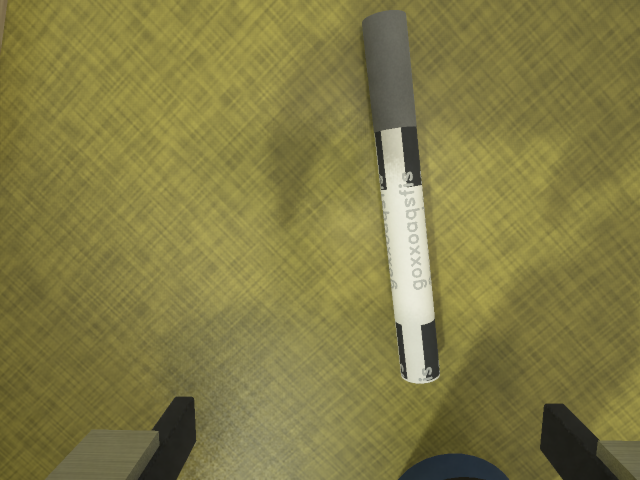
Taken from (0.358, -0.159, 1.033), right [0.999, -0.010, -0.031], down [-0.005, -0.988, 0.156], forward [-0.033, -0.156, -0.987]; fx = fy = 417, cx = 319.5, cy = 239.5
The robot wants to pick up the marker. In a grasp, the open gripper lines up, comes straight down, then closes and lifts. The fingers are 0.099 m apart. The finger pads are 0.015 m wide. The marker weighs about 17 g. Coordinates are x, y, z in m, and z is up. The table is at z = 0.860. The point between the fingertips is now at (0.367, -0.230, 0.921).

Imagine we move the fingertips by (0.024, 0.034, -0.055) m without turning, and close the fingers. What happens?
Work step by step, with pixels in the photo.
Open fingertips: (293, 262) and (539, 265)
Their height above the table: 0.006 m
Way in: clear.
The fingers overlap it by 0.010 m from their tips.
Width at the pads: 0.017 m
Once gripped, the pads press on it head-on.
Weight: about 17 g
Center of mass: (403, 206), 0.023 m horizontally from the middle of where it's gripped
The pads can hold that.
Answer: It's held firmly, and lifts cleanly.

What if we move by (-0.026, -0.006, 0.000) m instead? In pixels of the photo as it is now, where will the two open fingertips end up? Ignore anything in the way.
(111, 433) and (447, 440)

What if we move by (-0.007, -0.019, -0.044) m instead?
(217, 398) and (463, 402)

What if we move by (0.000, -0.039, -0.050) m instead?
(240, 434) and (474, 439)

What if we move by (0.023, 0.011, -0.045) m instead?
(290, 326) and (545, 329)

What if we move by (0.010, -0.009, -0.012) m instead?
(240, 422) and (551, 428)
